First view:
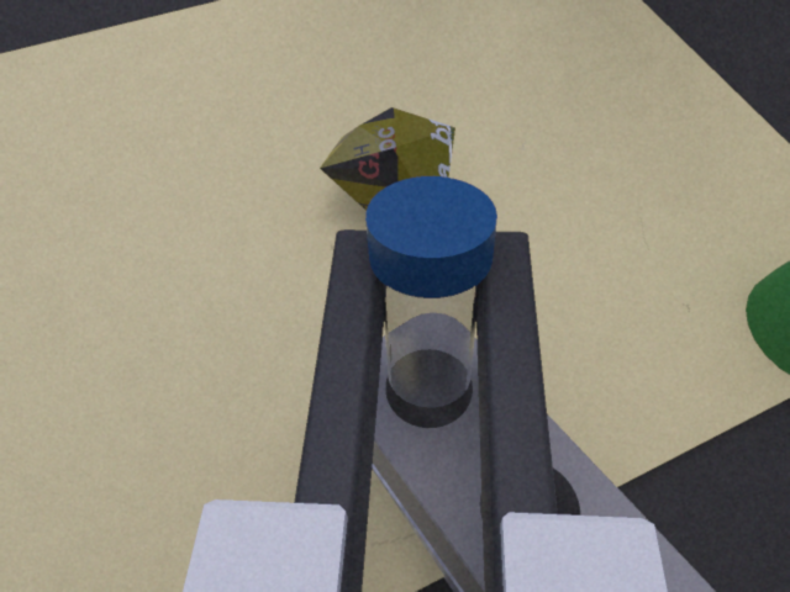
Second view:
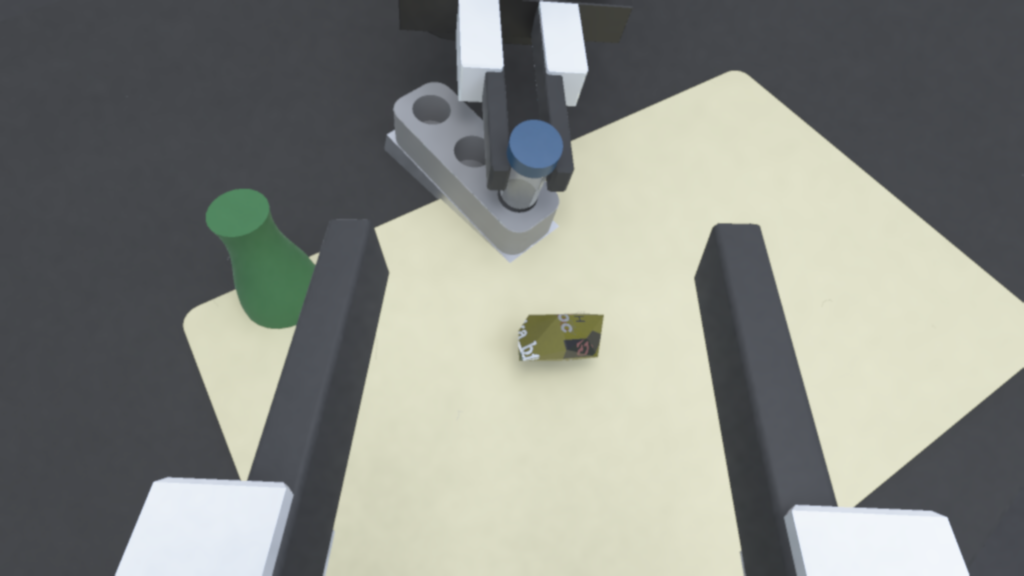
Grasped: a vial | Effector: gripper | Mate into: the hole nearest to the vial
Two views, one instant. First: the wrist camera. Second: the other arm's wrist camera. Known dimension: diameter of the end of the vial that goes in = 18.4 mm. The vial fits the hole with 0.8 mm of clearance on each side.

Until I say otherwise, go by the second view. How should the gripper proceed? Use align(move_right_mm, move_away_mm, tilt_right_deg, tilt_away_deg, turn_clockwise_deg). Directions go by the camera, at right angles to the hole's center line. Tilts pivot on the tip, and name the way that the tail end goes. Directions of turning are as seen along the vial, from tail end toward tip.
align(-0.1, 0.9, -2, 9, 0)
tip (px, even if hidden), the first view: (429,375)
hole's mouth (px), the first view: (428,387)
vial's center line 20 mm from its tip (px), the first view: (430,314)
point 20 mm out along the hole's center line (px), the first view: (428,342)
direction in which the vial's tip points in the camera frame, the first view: [0.04, 0.70, 0.72]
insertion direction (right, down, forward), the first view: [0.05, 0.58, 0.81]
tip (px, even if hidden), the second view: (519,192)
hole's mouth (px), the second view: (517,195)
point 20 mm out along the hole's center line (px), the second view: (524,170)
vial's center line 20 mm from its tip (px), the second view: (525,172)
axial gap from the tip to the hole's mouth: 4.2 mm
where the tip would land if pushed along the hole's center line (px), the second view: (517,197)
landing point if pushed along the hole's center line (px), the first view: (429,383)
